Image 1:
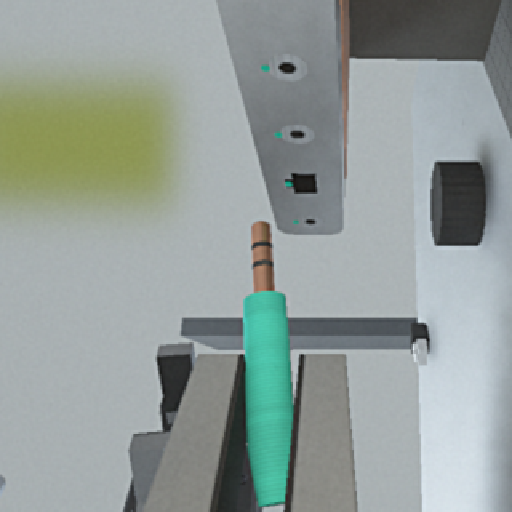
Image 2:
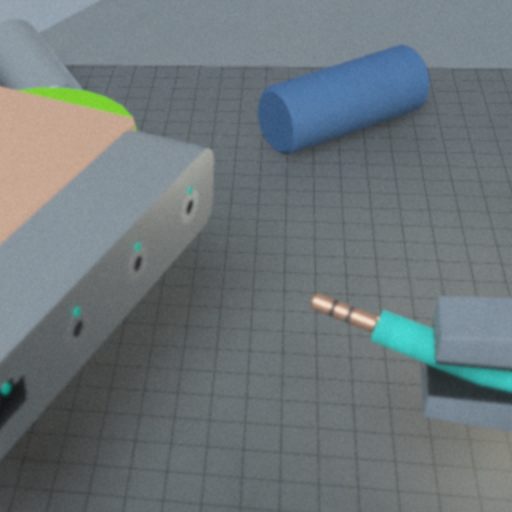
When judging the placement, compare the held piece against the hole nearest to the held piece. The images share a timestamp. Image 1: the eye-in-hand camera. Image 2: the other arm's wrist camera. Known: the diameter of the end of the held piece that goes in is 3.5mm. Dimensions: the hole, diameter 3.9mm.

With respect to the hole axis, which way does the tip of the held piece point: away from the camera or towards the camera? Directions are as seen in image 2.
towards
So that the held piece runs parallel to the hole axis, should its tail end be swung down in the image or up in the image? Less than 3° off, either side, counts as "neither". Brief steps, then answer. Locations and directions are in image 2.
Tip at (312, 299)
30 mm back along its center line: (455, 356)
If it were straight, that would be at (458, 344)
The difference has a component of 11.9 px down in the image
At about 5.1 px/mm, that's 11.9 / 5.1 = 2.3 mm
Its tail end leans asin(2.3 / 30) = 4° that way, so its tip points up in the image
Final answer: up
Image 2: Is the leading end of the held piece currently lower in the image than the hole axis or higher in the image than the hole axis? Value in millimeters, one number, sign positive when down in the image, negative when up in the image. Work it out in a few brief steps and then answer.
Tip at (312, 299), hole at (137, 263)
Gap along the axis ≈ 39.6 mm
Pushed straight in, it lands at (146, 249)
Its miss has a component of 16.3 px up in the image
Scale that way ≈ 4.42 px/mm
Offset = 16.3 / 4.42 = 3.7 mm
Final answer: -3.7
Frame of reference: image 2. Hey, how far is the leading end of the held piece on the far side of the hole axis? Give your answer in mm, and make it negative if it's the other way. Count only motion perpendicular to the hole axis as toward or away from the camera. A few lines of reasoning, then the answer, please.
Image 2: tip at (312, 299), hole at (137, 263)
Image 1: tip at (260, 224), hole at (287, 67)
Let g be the gap along the axis, d the offset away from image 2's camera, and s the offset downward in image 2
s ≈ -3.7 mm
In image 2 it looks 37.0 mm out along the axis: 0.91 g + 0.41 d = 37.0
In image 1 it looks 27.5 mm out along the axis: 0.76 g - 0.55 d + 0.35 s = 27.5
Solving: g = 39.6 mm, d = 2.4 mm
Final answer: 2.4
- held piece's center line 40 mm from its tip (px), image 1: (273, 478)
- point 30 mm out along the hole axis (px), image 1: (275, 188)
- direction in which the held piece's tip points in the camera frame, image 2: [-0.87, -0.38, 0.32]
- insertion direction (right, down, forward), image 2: [-0.84, -0.30, 0.45]
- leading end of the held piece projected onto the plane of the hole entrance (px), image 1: (279, 54)
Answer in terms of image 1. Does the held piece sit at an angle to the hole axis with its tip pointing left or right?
left
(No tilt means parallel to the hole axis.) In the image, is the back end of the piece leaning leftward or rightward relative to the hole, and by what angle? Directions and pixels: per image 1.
Rightward, 8°
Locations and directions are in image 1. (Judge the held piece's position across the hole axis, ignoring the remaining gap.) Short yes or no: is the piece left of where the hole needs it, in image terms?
Yes
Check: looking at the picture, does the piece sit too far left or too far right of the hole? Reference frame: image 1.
Too far left
